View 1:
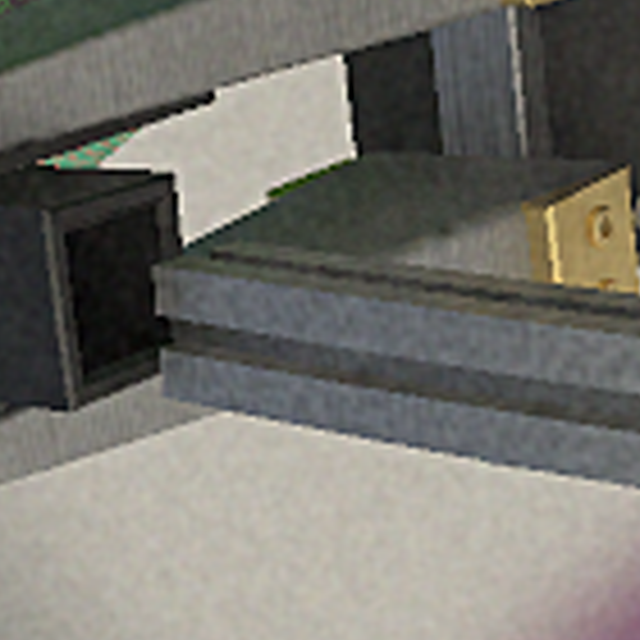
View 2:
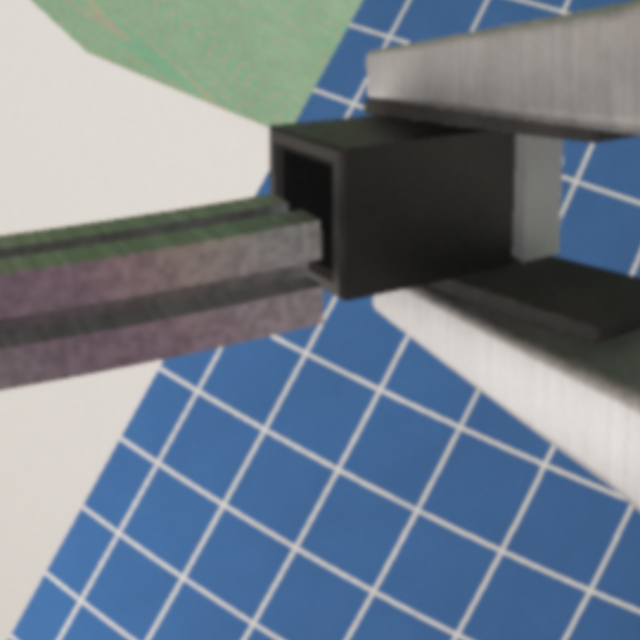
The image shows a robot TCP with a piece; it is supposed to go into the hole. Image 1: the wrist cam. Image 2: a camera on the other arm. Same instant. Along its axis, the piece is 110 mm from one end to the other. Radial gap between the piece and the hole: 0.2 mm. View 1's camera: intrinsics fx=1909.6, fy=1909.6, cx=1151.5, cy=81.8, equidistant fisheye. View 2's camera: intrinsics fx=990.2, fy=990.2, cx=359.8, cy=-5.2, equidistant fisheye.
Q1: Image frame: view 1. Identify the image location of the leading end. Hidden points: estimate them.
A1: (201, 317)

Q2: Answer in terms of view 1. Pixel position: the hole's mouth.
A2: (126, 289)

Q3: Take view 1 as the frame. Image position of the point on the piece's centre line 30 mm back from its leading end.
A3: (527, 371)

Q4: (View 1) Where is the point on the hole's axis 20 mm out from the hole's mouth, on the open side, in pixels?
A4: (333, 307)

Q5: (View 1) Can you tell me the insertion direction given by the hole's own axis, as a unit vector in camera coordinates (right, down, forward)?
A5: [-0.98, -0.01, 0.22]

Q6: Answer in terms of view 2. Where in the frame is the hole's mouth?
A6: (302, 210)

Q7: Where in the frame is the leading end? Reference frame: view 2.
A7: (296, 256)

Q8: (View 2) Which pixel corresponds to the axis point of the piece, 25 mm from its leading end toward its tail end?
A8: (34, 304)

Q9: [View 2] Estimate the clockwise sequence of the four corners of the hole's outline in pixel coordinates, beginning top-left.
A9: (277, 149), (329, 167), (329, 274), (278, 247)

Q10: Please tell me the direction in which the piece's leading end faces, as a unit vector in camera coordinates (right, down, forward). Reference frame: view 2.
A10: [0.86, -0.07, 0.51]

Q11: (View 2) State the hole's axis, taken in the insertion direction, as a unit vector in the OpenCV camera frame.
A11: [0.85, -0.02, 0.53]

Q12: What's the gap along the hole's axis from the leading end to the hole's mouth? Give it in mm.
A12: 3 mm

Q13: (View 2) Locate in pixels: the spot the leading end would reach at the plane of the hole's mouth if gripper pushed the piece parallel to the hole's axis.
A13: (326, 251)

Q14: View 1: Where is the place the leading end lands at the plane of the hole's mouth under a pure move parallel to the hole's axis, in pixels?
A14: (171, 314)

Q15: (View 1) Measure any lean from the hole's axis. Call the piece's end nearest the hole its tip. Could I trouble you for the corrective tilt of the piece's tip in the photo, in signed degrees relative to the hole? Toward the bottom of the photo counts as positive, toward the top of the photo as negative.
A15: +3°

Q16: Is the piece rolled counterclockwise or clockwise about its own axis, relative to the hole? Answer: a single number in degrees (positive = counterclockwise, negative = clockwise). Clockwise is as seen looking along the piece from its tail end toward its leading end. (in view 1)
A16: -2

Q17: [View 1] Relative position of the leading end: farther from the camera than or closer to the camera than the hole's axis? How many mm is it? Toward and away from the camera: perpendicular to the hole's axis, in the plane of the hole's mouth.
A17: Farther, 5 mm

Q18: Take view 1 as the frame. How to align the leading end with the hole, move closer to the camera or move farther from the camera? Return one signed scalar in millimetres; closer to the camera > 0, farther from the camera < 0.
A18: 5

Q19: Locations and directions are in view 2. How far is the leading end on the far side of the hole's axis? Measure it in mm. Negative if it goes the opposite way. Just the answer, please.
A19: -4

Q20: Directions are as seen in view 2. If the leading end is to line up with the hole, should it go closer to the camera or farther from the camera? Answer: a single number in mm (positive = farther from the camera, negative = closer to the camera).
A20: 4

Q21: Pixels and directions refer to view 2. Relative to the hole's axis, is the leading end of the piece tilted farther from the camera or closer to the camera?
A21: Closer

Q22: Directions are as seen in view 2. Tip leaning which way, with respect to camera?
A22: Toward the camera.
